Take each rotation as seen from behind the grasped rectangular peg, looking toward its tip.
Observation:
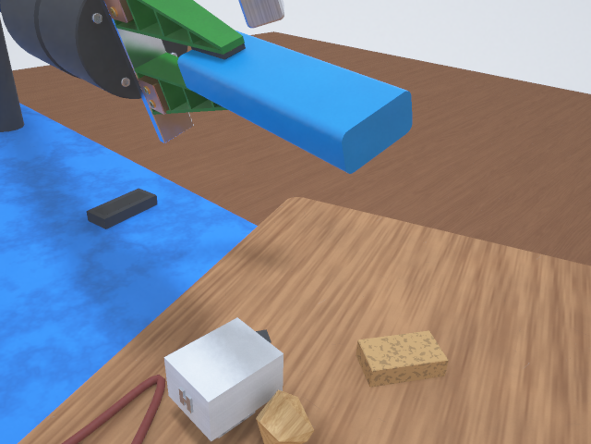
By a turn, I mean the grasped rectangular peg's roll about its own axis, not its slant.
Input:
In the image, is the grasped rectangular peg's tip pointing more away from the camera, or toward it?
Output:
toward

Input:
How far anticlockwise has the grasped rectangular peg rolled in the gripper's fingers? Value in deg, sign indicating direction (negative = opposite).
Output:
-1
